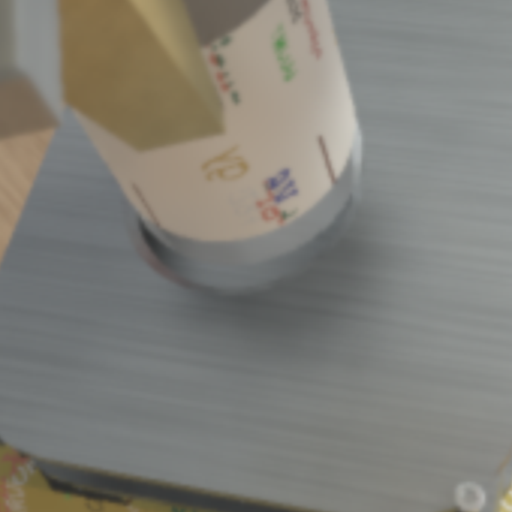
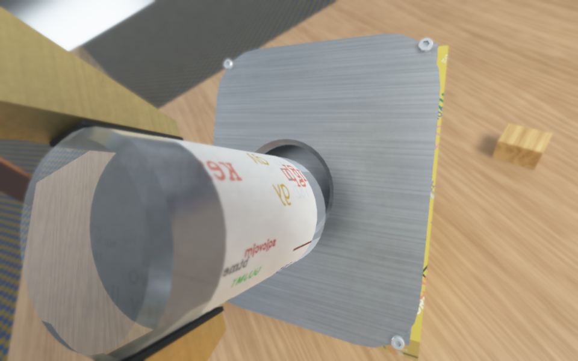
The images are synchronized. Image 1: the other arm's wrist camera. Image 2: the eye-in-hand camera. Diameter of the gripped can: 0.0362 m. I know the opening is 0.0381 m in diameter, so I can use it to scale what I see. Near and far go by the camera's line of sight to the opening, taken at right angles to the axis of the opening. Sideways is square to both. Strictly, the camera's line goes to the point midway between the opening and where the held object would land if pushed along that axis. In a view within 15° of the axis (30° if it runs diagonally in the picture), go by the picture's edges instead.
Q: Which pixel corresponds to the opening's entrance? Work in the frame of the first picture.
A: (241,181)
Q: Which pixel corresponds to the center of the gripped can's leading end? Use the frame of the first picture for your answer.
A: (248,165)
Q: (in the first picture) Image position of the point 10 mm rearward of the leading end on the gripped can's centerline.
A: (233,130)
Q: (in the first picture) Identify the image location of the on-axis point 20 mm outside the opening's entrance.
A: (212,117)
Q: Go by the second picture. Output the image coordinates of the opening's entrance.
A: (283,191)
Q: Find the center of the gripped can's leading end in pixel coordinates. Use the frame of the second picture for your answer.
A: (277,209)
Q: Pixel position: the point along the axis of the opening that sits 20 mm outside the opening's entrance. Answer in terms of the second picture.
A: (256,192)
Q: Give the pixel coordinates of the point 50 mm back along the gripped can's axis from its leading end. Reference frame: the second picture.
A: (157,230)
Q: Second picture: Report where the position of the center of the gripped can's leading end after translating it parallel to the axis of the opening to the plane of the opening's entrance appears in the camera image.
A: (296,206)
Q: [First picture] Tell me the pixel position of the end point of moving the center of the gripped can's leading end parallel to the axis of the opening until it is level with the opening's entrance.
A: (269,213)
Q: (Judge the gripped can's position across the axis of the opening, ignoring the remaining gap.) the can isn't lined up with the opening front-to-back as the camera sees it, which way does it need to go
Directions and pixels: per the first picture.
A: back, away from the camera
